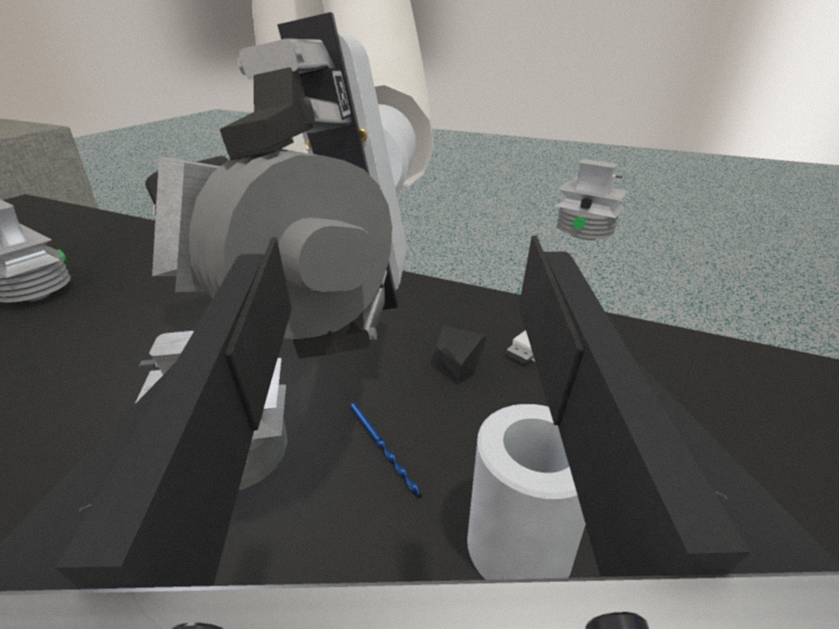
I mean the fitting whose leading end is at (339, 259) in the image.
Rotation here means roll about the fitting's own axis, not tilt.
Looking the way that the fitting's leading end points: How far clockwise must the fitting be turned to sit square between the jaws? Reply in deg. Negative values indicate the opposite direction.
23.4
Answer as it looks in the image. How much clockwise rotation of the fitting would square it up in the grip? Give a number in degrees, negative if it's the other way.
-23.4
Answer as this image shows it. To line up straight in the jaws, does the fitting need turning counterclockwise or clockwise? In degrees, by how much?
23.4° counterclockwise
